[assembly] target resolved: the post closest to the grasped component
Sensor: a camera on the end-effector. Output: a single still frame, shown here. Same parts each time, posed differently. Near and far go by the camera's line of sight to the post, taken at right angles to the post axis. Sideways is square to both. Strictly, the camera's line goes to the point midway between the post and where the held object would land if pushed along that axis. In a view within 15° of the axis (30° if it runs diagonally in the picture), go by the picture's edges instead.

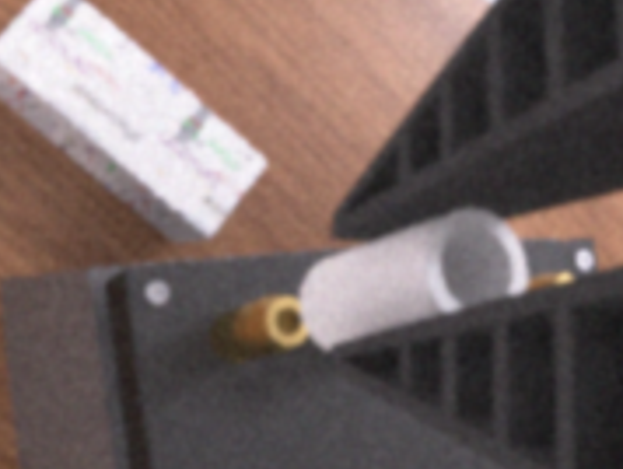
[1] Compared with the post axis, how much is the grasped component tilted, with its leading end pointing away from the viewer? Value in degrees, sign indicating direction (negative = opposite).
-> 0.0
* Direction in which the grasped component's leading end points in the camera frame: [-0.49, 0.00, 0.87]

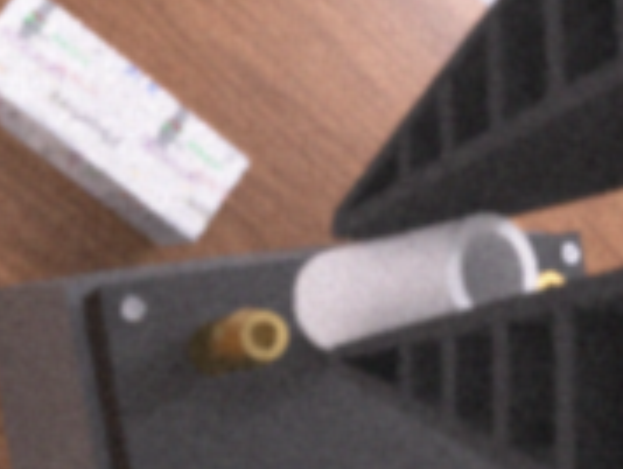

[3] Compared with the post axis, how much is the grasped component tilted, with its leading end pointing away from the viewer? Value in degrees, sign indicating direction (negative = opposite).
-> -5.9
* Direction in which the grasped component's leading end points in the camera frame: [-0.58, -0.02, 0.82]

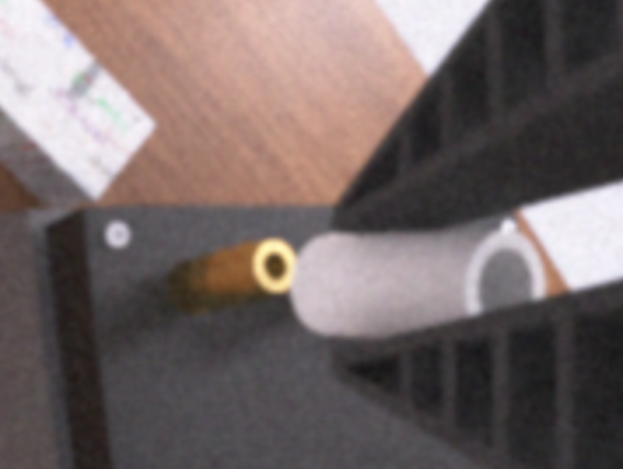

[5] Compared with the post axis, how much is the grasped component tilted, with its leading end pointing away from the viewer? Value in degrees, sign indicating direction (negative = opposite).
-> 2.9
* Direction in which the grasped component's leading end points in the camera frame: [-0.66, -0.14, 0.74]

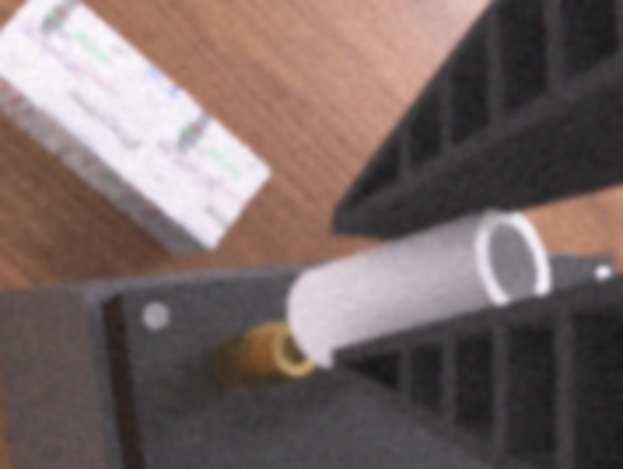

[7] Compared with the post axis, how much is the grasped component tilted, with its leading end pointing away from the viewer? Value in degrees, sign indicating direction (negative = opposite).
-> -17.4
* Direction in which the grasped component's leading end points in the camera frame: [-0.71, 0.11, 0.70]

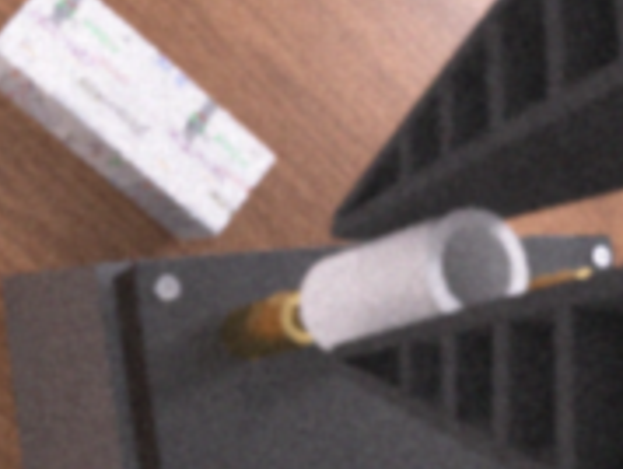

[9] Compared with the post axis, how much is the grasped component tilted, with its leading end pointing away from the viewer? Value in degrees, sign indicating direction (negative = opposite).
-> 0.0
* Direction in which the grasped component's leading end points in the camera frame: [-0.49, 0.00, 0.87]

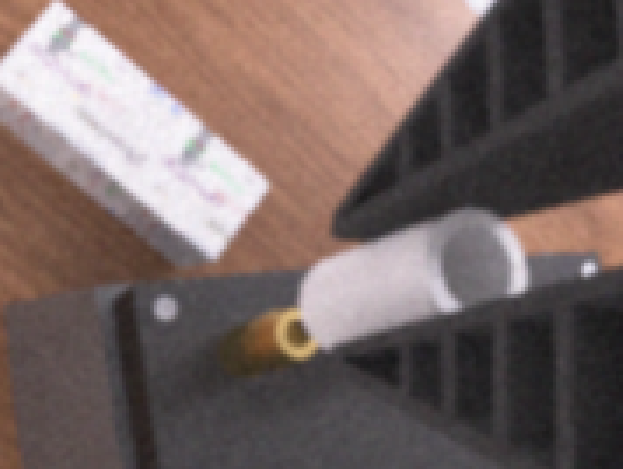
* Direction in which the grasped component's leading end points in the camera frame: [-0.49, 0.00, 0.87]

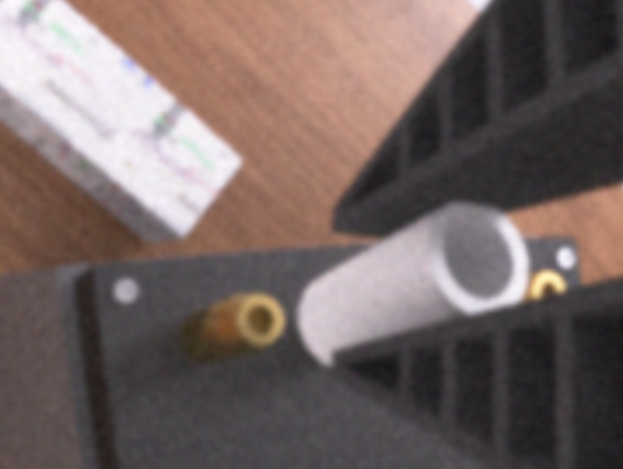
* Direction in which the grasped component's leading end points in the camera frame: [-0.50, 0.11, 0.86]
